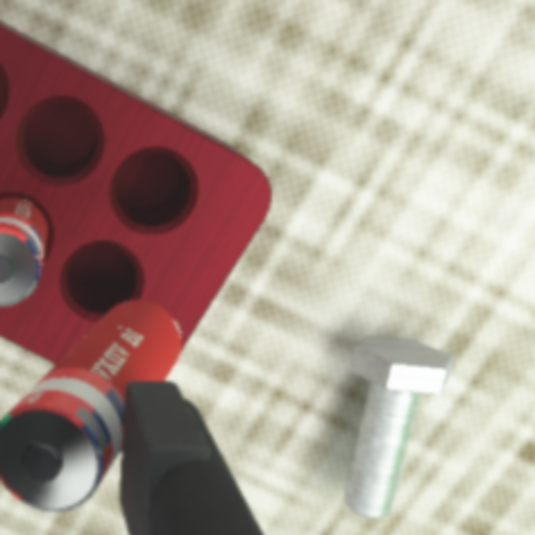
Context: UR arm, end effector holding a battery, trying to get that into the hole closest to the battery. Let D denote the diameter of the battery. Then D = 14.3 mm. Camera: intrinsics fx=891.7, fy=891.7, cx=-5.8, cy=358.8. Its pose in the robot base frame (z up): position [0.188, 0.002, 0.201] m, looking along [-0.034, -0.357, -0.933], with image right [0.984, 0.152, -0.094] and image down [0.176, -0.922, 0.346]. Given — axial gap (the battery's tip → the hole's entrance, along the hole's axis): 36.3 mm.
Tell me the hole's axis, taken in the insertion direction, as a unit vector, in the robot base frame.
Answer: [0.00, 0.00, -1.00]
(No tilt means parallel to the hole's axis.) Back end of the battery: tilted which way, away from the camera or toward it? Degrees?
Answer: Toward the camera, 4.0°
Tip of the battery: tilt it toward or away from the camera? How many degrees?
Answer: Toward, 4.0°
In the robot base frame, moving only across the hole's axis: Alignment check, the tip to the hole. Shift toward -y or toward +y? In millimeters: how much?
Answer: -y, 0.7 mm
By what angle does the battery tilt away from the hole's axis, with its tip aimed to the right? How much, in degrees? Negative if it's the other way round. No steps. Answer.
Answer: 15.9
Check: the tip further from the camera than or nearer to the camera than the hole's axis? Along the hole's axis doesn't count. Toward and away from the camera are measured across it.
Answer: Further
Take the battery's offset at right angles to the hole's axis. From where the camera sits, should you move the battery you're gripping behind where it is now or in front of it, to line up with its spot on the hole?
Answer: In front
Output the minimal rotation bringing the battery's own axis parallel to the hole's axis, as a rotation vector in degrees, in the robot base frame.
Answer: [-1, 16, 0]
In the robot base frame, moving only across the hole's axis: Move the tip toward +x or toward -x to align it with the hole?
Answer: -x
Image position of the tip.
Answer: [139, 340]
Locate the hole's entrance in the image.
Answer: [101, 281]
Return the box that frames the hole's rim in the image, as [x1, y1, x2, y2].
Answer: [66, 247, 137, 315]
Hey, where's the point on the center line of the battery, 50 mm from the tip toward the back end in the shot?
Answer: [44, 459]
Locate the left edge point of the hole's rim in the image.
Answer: [66, 286]
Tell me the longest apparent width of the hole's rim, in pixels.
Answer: 72 px
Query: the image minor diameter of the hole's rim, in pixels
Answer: 68 px
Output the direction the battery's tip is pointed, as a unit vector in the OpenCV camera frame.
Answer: [0.37, -0.30, 0.88]
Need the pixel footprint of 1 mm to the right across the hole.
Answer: 4.9
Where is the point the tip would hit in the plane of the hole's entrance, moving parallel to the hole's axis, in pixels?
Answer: [129, 283]
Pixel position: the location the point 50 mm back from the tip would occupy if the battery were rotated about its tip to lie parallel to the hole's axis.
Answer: [164, 481]
